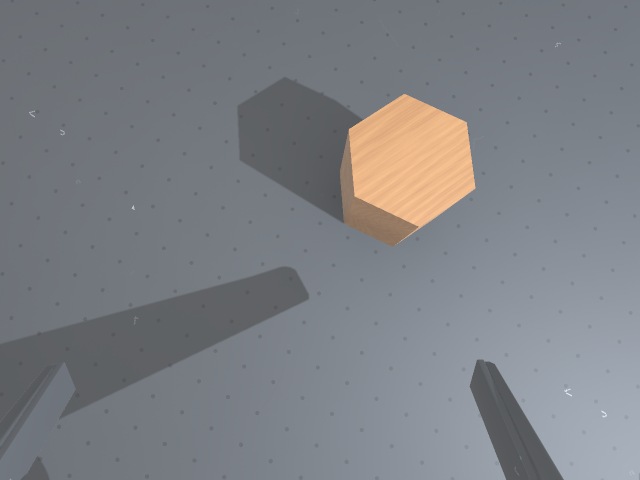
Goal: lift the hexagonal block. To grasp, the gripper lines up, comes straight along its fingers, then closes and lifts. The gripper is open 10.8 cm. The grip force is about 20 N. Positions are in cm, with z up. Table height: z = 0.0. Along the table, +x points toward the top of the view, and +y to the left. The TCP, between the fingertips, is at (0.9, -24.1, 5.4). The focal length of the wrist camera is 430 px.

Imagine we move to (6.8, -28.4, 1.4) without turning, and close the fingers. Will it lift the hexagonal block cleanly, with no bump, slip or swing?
Yes.

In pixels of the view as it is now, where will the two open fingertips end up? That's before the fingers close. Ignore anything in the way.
(255, 199) and (534, 200)

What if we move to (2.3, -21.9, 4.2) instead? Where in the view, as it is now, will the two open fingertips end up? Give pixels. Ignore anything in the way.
(24, 319) and (384, 317)

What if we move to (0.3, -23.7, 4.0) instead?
(82, 388) and (442, 386)
